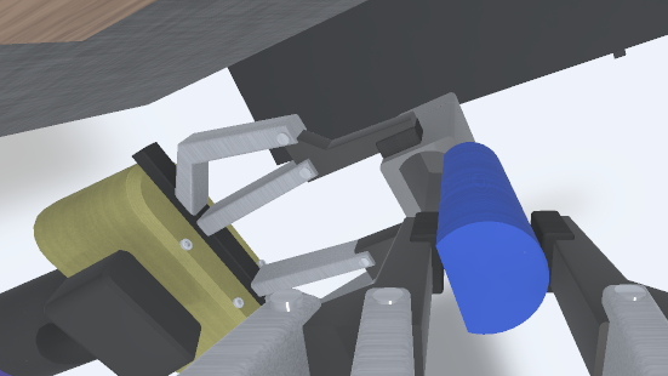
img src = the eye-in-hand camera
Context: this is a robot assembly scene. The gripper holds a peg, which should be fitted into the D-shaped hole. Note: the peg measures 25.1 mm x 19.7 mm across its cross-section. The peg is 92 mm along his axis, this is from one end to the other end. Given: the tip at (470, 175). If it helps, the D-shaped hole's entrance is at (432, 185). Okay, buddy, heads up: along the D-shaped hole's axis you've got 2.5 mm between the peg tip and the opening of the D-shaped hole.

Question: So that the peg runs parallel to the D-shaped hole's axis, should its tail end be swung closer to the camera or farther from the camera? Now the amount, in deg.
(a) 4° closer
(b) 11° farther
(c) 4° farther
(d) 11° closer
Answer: b
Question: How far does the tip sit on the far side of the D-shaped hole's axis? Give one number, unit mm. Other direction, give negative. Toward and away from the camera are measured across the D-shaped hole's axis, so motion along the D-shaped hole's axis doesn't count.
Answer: -6.1
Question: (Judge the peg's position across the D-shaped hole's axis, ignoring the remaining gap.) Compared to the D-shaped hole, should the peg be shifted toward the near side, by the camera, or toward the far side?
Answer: Toward the far side, 6.1 mm.
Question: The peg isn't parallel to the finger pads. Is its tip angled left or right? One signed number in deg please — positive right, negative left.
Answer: 0
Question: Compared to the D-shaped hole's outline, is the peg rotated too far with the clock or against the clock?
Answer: with
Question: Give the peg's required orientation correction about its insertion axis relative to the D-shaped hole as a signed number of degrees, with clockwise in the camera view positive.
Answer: -5°
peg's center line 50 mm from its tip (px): (476, 215)
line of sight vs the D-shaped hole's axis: 26°
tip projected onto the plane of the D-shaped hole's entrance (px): (469, 172)
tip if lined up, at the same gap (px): (431, 188)
